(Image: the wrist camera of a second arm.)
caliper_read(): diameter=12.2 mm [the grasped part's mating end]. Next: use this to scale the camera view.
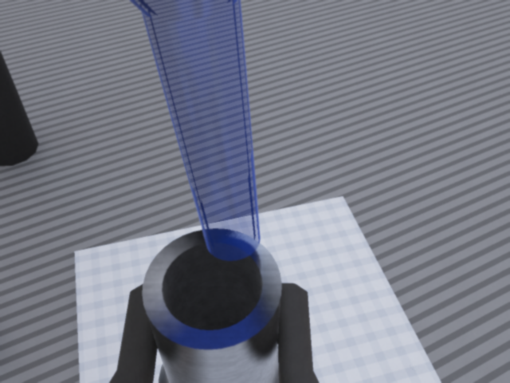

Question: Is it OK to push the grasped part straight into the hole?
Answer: No. Tilt the grasped part's tail end 5° to the right and 6° nearer to the camera, pivoting on its tip. Shift the grasped part 4.3 mm to the left and 6.9 mm nearer to the camera. Then push it straight in.

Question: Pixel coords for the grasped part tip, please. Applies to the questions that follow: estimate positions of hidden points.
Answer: [233, 239]

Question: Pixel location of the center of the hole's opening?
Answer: [212, 283]

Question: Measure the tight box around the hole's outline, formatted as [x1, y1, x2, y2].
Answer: [161, 243, 262, 329]

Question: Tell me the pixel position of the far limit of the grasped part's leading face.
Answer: [231, 220]

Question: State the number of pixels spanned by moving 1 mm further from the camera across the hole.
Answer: 5.0

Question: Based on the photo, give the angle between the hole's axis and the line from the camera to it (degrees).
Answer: 31°

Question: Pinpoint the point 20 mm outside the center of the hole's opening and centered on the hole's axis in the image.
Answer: [203, 210]

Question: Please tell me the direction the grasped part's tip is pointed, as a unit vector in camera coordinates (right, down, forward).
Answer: [0.09, 0.73, 0.68]

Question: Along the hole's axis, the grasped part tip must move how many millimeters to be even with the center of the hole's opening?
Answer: 2.9 mm

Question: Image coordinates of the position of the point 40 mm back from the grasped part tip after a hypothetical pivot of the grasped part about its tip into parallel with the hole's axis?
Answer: [222, 43]

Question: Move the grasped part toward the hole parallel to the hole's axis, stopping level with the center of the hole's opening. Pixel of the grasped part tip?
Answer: [233, 248]
